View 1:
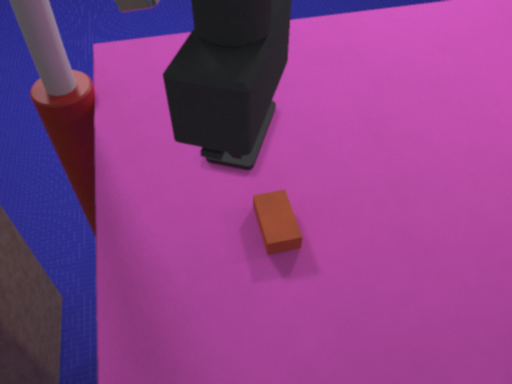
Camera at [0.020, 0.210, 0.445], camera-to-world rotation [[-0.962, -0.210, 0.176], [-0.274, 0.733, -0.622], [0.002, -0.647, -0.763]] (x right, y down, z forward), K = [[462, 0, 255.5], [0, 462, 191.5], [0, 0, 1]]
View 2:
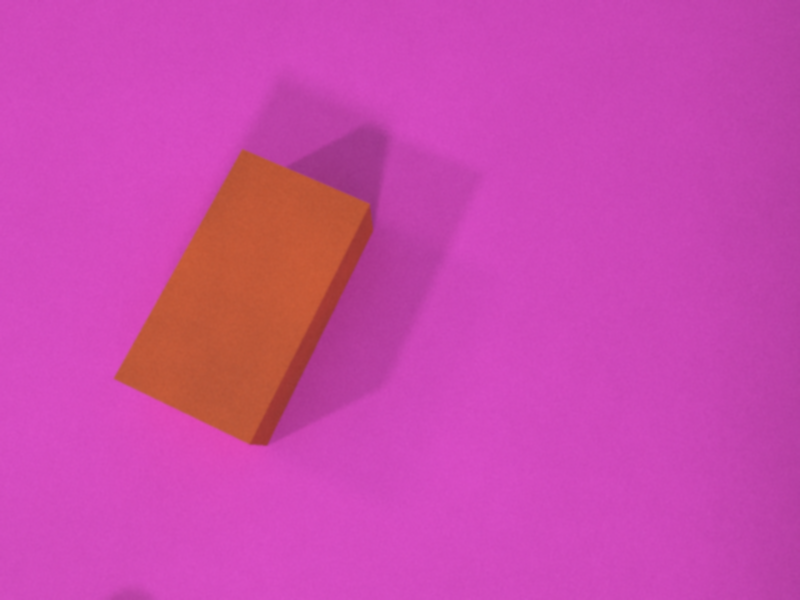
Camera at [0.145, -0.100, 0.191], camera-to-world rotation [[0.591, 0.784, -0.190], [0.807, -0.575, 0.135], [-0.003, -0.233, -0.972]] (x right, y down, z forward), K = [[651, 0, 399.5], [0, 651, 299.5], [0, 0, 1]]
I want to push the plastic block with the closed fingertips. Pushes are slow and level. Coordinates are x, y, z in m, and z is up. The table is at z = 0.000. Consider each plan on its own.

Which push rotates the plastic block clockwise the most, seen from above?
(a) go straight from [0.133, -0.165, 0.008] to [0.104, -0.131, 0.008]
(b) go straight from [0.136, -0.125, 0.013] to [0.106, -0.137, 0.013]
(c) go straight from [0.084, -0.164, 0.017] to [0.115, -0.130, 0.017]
(b)

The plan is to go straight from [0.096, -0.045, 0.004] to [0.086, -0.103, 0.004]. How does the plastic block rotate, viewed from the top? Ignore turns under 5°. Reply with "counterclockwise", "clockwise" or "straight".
counterclockwise

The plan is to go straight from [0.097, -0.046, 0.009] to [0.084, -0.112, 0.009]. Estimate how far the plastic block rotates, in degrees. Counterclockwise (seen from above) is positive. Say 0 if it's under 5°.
23

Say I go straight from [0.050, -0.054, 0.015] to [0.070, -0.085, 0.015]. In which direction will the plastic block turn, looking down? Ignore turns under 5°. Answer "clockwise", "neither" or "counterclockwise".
neither

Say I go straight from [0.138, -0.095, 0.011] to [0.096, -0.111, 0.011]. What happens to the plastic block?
It slides, and turns clockwise by about 25° (seen from above).

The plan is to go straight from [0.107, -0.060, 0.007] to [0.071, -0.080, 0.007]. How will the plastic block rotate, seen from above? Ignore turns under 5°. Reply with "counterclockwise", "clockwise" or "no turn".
counterclockwise
